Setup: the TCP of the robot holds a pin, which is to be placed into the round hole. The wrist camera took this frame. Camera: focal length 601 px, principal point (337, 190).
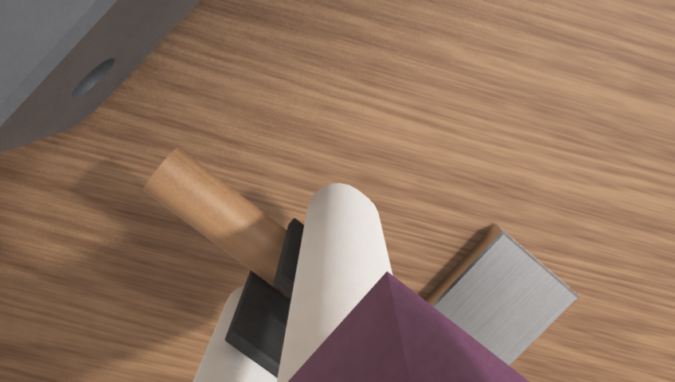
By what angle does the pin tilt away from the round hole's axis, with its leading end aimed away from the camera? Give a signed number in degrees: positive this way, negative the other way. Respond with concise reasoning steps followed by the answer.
If it were straight, the pin would be seen about 88° from end-on
It's seen about 85° from end-on
Its rear end leans 88 - 85 = 3° closer to the camera, so its leading end points farther from the camera
Answer: 3
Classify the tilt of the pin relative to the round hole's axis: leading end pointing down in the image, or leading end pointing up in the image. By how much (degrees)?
down, 7°
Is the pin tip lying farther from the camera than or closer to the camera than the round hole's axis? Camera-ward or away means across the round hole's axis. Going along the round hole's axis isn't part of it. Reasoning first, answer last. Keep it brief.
Leading end at (160, 168), round hole at (93, 77)
Gap along the axis ≈ 21.6 mm
Pushed straight in, it lands at (76, 88)
Its miss has a component of 3.5 px closer to the camera
Scale that way ≈ 1.18 px/mm
Offset = 3.5 / 1.18 = 3.0 mm
Answer: closer
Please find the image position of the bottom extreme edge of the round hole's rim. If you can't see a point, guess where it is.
(72, 97)
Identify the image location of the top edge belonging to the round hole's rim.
(114, 58)
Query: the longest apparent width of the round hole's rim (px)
57 px
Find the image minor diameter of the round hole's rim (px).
13 px
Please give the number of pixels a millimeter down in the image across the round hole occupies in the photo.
5.1
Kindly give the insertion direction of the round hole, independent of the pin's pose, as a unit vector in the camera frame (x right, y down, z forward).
[-0.69, -0.70, -0.18]
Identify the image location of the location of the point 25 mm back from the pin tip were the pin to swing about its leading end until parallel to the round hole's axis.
(251, 254)
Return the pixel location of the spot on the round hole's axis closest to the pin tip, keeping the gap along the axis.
(174, 156)
